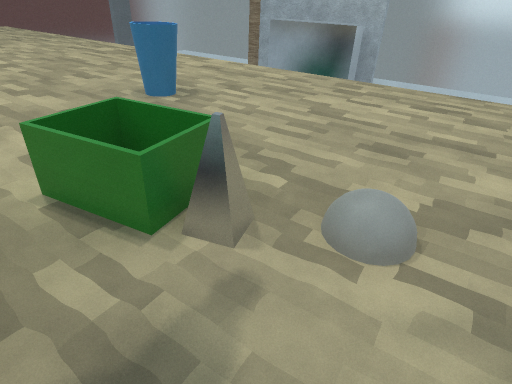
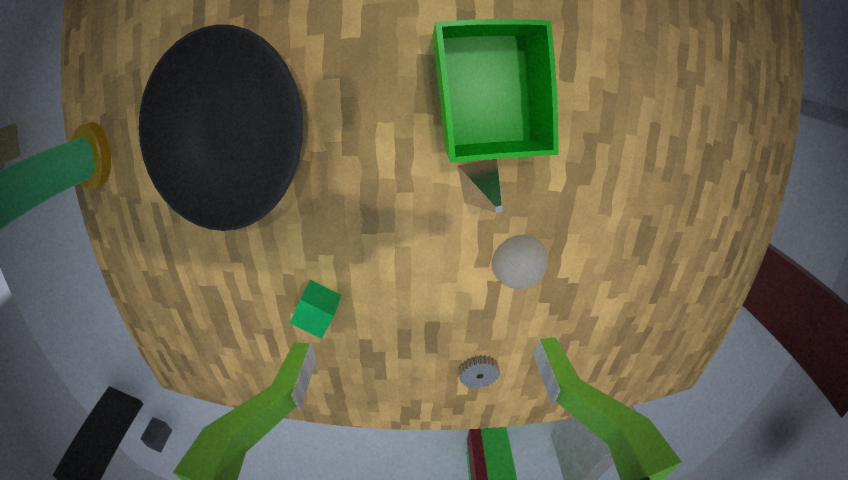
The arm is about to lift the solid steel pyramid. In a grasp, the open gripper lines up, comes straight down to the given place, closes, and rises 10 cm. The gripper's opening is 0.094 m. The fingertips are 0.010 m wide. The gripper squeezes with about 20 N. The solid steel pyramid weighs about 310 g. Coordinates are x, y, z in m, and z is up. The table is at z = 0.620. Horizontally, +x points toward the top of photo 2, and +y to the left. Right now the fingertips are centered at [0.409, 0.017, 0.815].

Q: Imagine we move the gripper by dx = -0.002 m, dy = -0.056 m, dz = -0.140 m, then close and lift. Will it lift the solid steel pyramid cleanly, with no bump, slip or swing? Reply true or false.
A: false

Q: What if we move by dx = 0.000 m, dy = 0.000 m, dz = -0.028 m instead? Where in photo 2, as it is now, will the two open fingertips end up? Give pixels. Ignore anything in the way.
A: [328, 311] and [520, 307]

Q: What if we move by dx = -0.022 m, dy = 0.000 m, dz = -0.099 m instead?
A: [356, 273] and [489, 271]

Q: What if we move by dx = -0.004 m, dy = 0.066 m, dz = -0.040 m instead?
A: [230, 297] and [387, 301]

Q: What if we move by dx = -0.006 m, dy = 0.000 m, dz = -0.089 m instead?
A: [351, 261] and [494, 258]
